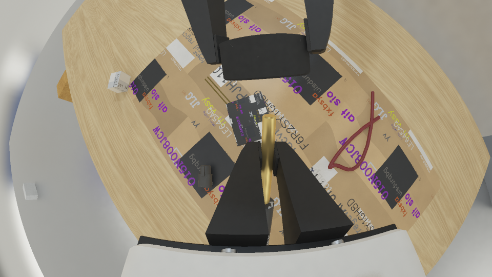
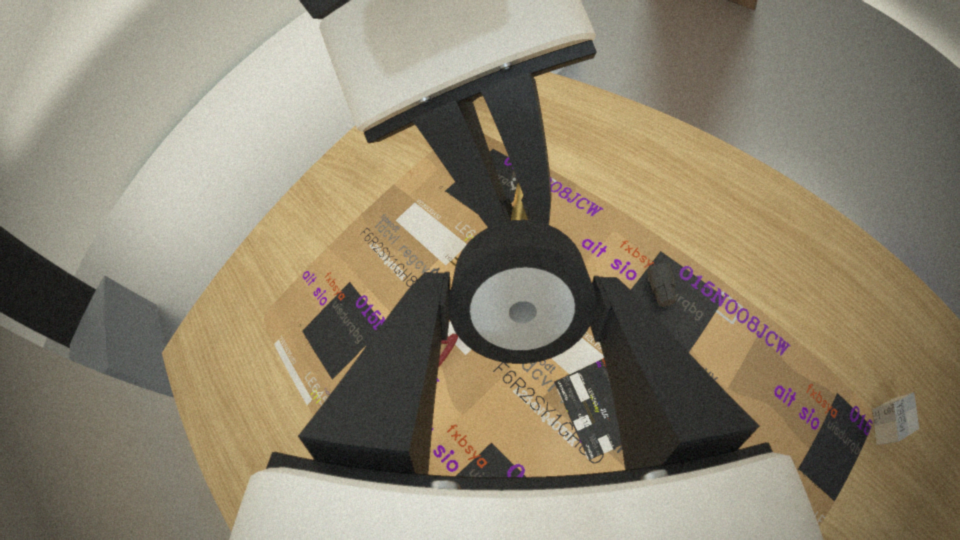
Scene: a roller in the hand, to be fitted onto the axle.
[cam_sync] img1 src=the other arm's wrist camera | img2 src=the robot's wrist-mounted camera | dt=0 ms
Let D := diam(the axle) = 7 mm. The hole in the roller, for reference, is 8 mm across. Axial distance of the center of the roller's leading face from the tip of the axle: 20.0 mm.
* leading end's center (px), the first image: (266, 75)
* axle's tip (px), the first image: (269, 115)
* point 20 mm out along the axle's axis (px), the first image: (270, 75)
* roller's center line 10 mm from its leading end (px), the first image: (265, 55)
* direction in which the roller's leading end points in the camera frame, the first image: [0.11, 0.92, 0.39]
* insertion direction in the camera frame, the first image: [0.00, 0.92, 0.39]
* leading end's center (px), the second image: (520, 279)
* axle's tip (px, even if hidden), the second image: (516, 242)
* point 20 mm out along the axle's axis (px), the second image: (512, 273)
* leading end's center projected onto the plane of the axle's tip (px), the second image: (523, 247)
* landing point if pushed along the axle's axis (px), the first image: (265, 113)

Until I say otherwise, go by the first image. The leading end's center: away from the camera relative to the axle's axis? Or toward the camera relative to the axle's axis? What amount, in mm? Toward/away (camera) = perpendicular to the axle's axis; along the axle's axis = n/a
2.7 mm away

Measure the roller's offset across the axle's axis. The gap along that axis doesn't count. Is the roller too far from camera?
Yes

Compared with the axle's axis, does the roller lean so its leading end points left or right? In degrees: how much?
6.3 degrees right

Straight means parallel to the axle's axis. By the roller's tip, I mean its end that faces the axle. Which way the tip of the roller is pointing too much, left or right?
It points too much to the right.
